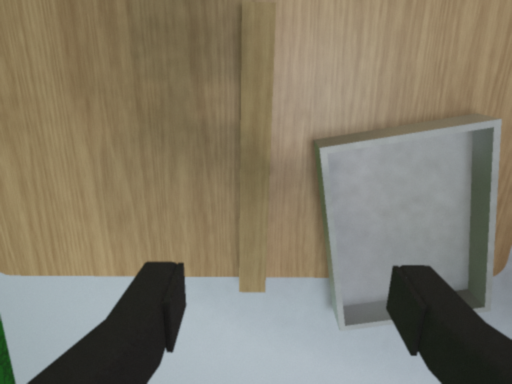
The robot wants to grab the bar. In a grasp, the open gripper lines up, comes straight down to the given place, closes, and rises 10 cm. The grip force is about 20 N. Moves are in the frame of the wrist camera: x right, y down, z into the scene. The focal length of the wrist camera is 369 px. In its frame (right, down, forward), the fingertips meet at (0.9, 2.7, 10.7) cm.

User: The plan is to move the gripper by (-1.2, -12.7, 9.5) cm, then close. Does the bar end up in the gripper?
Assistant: Yes

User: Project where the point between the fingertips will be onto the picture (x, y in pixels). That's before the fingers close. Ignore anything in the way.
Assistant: (251, 9)

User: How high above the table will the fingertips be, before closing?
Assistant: 0.9 cm

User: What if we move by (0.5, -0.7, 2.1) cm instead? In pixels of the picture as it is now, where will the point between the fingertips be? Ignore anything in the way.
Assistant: (295, 249)

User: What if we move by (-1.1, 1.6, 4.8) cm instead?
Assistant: (250, 295)

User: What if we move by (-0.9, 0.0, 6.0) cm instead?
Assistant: (256, 252)

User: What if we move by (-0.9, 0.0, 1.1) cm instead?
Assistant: (256, 276)

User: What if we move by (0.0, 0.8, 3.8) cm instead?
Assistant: (278, 281)

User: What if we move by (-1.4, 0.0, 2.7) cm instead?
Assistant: (241, 266)
